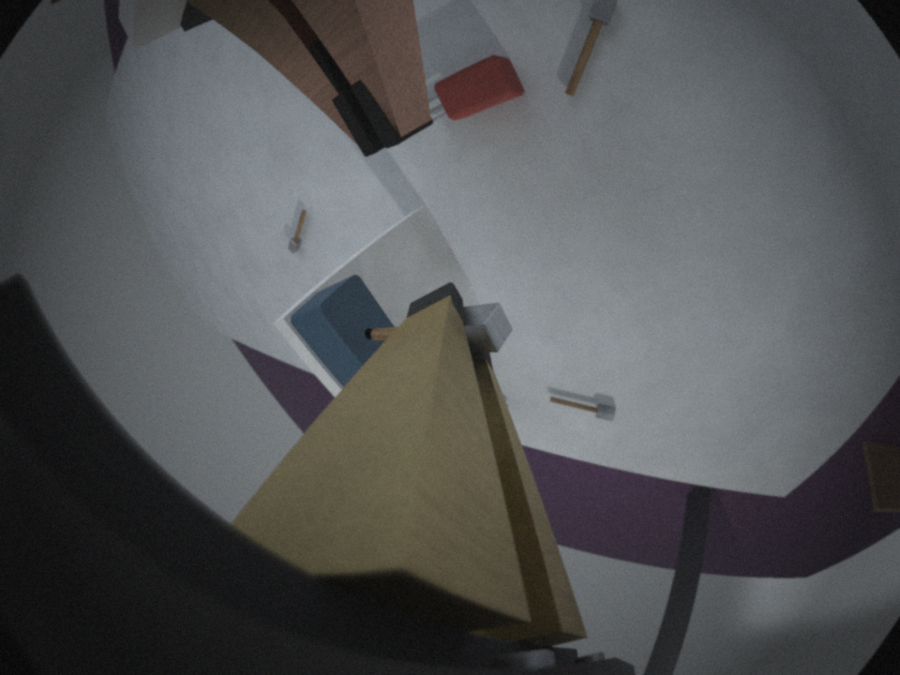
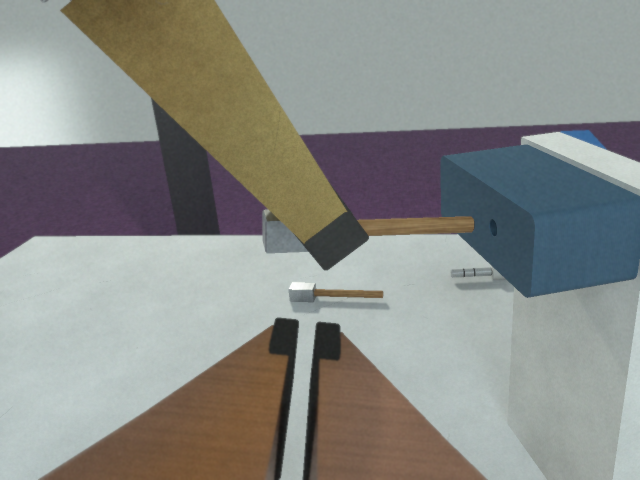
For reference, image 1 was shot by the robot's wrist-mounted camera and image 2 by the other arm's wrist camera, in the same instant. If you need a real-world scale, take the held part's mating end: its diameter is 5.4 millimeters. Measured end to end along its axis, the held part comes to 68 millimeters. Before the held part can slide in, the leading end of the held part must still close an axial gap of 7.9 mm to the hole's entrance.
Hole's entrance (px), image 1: [369, 333]
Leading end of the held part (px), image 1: [375, 334]
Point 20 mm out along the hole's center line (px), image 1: [397, 328]
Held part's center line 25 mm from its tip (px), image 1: [409, 332]
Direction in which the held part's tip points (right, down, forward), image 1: [-0.70, 0.03, 0.72]
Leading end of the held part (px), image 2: [471, 224]
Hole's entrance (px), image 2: [493, 228]
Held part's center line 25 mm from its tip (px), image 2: [398, 226]
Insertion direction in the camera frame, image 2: [0.98, -0.15, 0.13]
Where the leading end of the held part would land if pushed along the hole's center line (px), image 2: [493, 220]
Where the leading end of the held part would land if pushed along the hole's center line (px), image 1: [365, 336]

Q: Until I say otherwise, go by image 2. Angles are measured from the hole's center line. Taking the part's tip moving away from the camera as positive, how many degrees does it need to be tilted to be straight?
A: -3°

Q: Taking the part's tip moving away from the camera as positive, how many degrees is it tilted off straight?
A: 3°

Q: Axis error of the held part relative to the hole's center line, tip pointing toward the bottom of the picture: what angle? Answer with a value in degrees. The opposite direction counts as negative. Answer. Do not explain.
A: 6

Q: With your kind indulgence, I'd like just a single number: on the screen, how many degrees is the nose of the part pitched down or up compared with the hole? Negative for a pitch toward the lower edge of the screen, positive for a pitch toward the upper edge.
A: -6°

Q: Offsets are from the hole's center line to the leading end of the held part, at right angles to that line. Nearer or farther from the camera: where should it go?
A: farther

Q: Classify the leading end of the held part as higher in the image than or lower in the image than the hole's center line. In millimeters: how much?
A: 2.3 mm higher

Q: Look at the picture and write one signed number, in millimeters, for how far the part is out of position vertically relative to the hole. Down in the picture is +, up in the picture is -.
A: -2.3 mm
